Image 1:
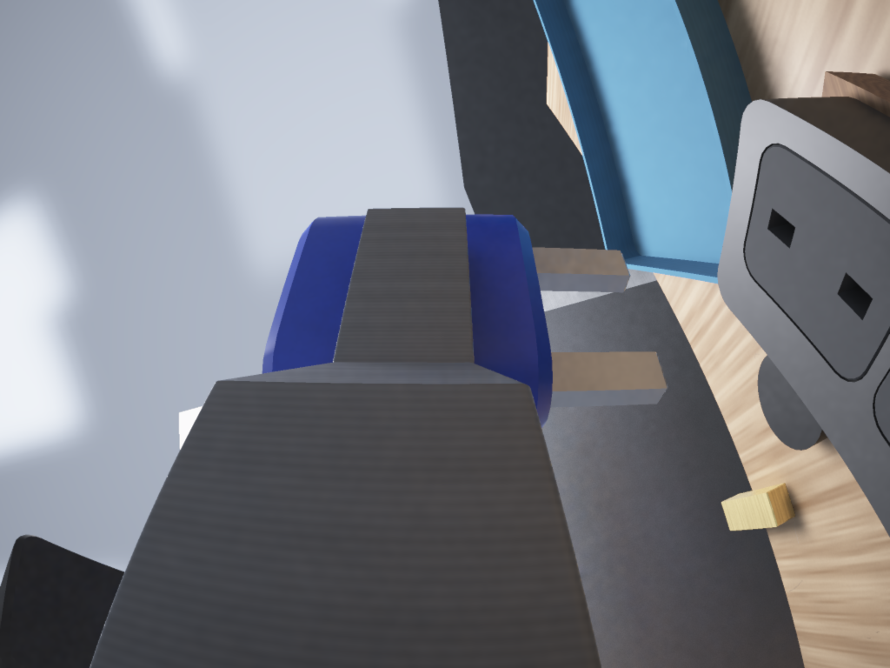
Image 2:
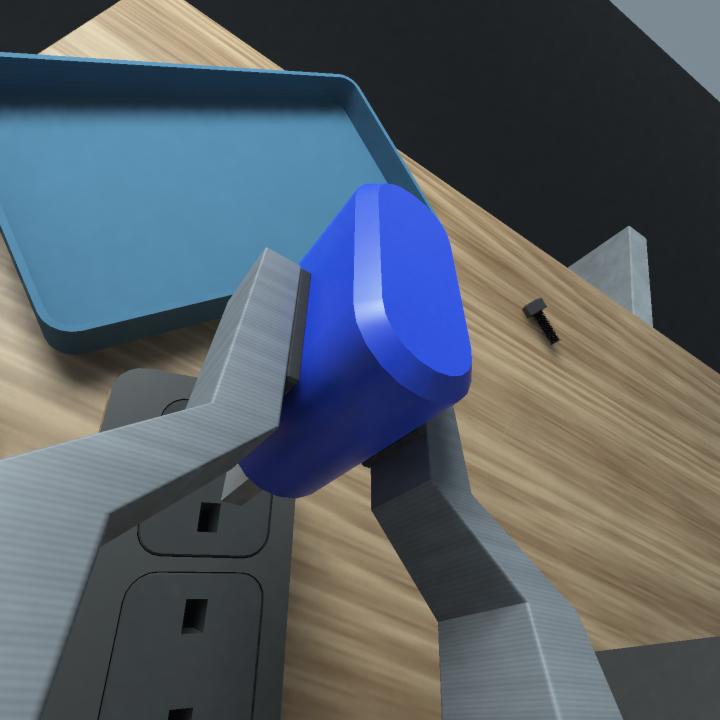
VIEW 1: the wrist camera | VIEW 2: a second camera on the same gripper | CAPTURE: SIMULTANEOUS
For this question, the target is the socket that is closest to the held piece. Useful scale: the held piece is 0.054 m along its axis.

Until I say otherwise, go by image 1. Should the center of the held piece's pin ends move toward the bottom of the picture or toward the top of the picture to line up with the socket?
up

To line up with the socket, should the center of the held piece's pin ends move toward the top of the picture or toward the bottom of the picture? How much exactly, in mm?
up, 0.9 mm
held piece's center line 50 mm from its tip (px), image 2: [403, 284]
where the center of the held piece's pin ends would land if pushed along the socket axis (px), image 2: [209, 474]
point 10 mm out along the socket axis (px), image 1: [782, 270]
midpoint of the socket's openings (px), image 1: [816, 259]
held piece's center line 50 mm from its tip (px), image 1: [317, 319]
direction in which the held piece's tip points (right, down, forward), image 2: [-0.59, 0.51, 0.62]

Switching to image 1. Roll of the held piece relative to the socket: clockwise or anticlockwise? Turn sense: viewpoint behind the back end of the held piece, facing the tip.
clockwise

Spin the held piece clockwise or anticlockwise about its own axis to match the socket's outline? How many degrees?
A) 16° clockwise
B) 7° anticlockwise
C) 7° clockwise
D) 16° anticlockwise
B
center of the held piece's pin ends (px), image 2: [243, 436]
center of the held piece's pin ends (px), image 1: [641, 319]

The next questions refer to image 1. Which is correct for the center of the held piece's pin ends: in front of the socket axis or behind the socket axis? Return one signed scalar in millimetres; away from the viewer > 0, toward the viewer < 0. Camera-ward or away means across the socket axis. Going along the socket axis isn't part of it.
1.3
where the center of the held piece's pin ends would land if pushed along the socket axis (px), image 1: [813, 265]
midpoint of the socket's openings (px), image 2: [215, 475]

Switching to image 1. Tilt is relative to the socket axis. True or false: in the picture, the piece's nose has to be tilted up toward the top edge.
True

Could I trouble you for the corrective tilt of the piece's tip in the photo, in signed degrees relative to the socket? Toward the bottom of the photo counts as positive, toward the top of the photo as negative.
-16°

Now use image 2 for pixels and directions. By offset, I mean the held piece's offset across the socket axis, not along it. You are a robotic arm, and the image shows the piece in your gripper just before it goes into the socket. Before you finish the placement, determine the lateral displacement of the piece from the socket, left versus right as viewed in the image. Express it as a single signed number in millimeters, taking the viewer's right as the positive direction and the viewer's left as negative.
-1.5 mm

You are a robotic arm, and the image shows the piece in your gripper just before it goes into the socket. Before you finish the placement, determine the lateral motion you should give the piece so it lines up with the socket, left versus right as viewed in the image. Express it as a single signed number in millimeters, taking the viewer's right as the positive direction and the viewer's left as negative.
+1.5 mm
